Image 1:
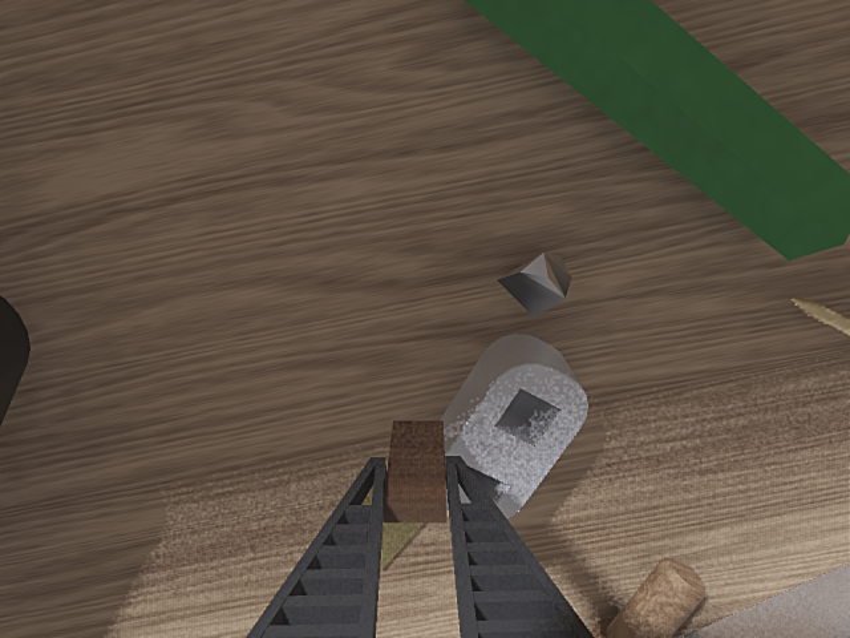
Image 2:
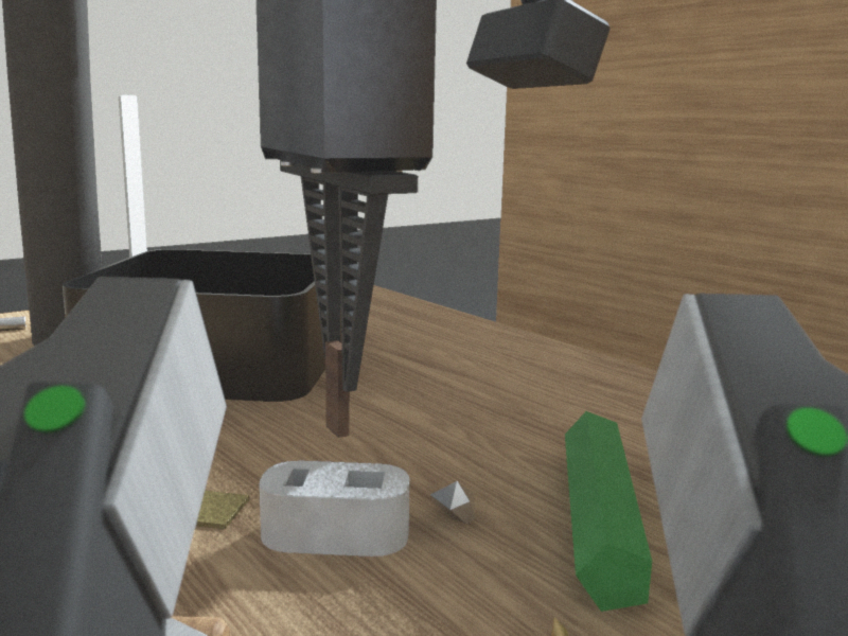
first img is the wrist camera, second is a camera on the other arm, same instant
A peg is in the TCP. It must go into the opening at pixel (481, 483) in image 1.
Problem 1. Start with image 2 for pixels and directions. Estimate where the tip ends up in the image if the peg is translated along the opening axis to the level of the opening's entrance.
[337, 447]
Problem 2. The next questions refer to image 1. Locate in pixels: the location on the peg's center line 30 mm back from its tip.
[415, 498]
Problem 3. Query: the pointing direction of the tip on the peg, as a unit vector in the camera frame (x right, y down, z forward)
[0.01, -0.32, 0.95]
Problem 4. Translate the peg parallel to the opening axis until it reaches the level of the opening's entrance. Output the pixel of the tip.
[418, 415]
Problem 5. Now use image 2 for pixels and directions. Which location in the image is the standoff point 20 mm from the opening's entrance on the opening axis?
[296, 425]
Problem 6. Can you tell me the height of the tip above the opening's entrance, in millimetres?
7.0 mm
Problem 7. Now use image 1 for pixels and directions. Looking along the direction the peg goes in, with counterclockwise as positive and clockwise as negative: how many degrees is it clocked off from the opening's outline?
30.0°
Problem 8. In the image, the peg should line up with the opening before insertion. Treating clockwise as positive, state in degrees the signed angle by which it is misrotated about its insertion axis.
-30.0°
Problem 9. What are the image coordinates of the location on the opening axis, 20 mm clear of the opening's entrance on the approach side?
[489, 530]
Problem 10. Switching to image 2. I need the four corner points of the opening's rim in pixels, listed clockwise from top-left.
[293, 467], [309, 468], [302, 485], [284, 485]
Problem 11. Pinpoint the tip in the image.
[337, 431]
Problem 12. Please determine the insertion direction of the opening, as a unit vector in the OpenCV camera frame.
[-0.02, 0.97, 0.25]
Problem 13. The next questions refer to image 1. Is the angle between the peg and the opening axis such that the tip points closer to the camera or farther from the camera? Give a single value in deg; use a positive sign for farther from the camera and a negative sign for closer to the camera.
1.0
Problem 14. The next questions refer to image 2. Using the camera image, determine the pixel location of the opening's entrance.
[297, 476]
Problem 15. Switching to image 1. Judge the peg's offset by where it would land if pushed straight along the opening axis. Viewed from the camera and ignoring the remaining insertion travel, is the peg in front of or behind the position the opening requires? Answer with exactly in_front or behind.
in_front
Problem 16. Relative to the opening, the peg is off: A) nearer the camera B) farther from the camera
A
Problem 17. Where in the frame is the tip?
[418, 428]
